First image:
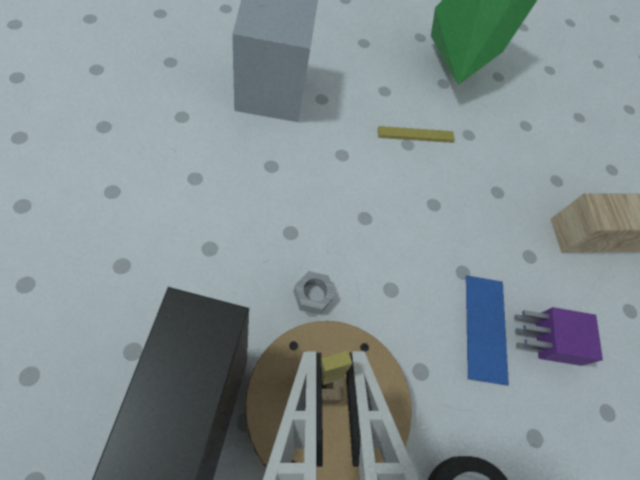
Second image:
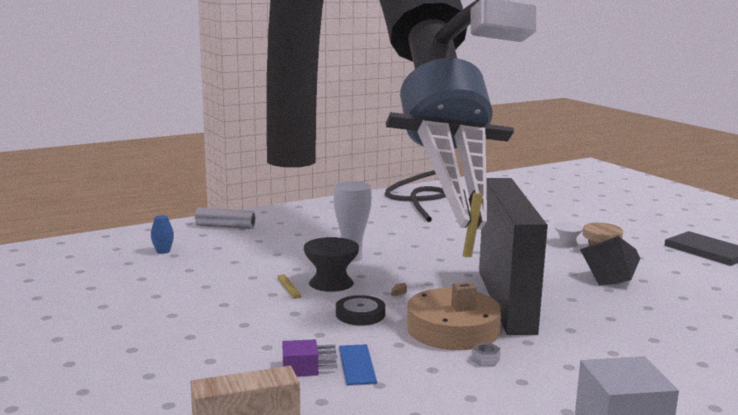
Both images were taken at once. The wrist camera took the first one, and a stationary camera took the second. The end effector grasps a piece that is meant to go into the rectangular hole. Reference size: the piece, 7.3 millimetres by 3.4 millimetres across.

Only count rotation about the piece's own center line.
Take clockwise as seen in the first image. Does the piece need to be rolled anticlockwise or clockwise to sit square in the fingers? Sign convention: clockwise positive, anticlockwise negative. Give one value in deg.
15.6
